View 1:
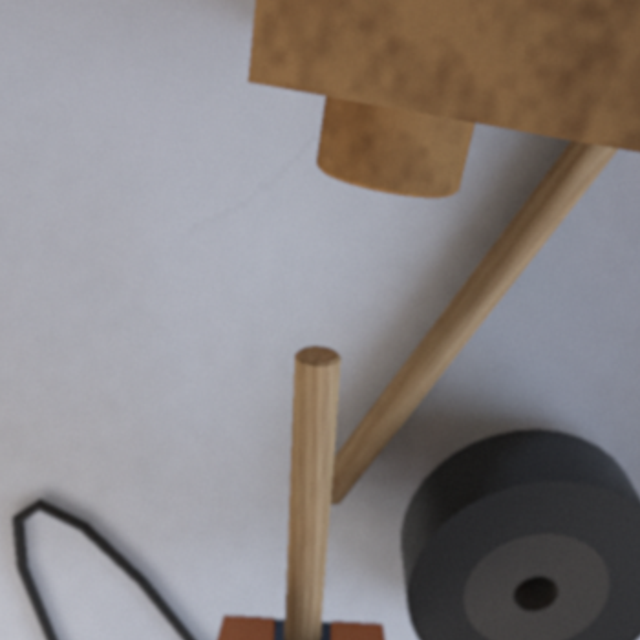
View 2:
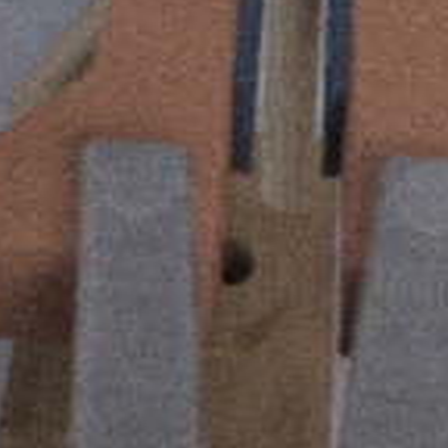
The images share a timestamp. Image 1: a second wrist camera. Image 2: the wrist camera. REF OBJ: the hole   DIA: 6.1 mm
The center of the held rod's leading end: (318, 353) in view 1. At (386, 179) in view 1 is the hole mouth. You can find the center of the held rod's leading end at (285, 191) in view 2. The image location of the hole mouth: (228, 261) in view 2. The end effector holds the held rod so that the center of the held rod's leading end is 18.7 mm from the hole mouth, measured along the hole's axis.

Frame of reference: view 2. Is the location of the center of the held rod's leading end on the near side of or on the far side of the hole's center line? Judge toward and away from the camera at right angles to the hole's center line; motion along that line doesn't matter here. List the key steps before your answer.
View 2: tip at (285, 191), hole at (228, 261)
View 1: tip at (318, 353), hole at (386, 179)
Let g be the gap along the axis, d the offset away from view 2's camera, and s the offset to the right in view 2
s ≈ 4.4 mm
In view 2 it looks 8.0 mm out along the axis: 0.5 g + 0.87 d - 0.02 s = 8.0
In view 1 it looks 18.8 mm out along the axis: 0.99 g - 0.17 d + 0.04 s = 18.8
Solving: g = 18.6 mm, d = -1.4 mm
=> Near side
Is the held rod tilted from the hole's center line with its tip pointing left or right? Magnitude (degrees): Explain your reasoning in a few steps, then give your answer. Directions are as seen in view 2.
Tip at (285, 191)
20 mm back along its center line: (291, 72)
If it were straight, that would be at (312, 79)
The difference has a component of 22.1 px left
At about 10.15 px/mm, that's 22.1 / 10.15 = 2.2 mm
Its rear end leans asin(2.2 / 20) = 6° that way, so its tip points right
=> Right, 6°
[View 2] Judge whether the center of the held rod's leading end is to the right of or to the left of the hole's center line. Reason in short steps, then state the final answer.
Tip at (285, 191), hole at (228, 261)
Gap along the axis ≈ 18.7 mm
Pushed straight in, it lands at (263, 281)
Its miss has a component of 37.8 px right
Scale that way ≈ 8.62 px/mm
Offset = 37.8 / 8.62 = 4.4 mm
=> Right
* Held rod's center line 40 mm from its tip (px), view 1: (303, 619)
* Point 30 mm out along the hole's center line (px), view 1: (336, 440)
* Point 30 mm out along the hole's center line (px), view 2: (261, 109)
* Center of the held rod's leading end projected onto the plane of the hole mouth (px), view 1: (347, 176)
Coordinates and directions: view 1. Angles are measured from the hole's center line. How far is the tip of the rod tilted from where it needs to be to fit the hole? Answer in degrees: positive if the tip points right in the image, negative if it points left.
-6°
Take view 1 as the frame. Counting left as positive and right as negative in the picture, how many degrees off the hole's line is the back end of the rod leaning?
-6°
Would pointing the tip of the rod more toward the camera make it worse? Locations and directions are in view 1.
Yes
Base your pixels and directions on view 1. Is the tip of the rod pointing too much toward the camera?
Yes
